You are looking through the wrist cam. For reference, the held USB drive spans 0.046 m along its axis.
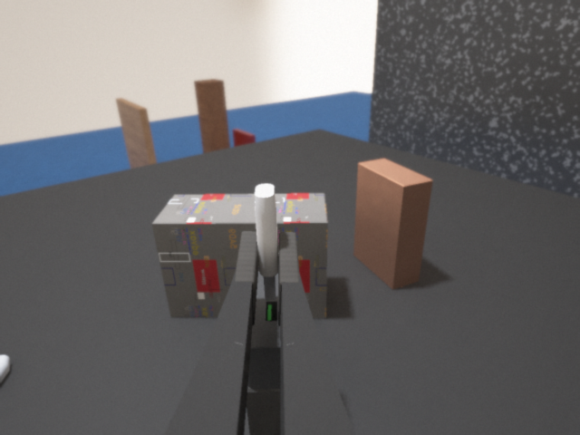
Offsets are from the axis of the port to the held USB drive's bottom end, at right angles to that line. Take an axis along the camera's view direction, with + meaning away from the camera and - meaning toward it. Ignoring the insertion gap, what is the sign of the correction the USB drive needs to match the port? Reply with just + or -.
-
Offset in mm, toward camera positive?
-4 mm
